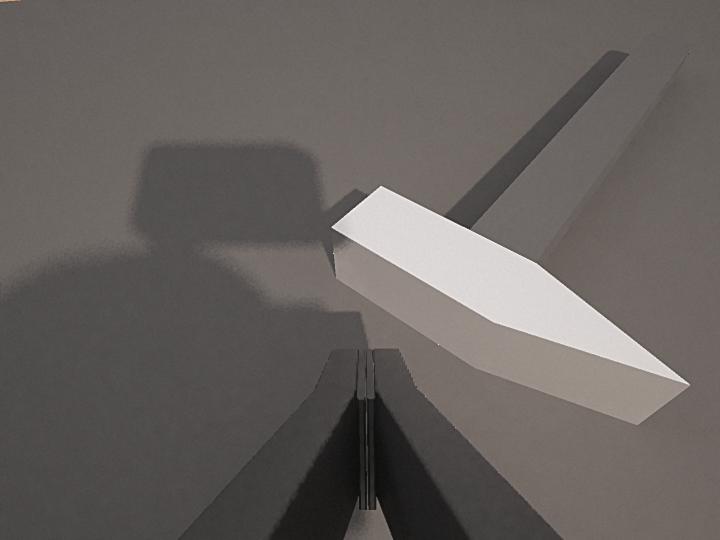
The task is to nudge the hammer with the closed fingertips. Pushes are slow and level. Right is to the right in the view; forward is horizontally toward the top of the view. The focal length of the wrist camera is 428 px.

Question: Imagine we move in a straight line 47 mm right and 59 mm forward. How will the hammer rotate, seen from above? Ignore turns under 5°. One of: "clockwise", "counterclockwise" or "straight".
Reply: straight

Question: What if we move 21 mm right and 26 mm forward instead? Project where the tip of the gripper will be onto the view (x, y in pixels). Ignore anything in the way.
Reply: [441, 305]

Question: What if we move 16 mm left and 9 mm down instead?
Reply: [302, 409]
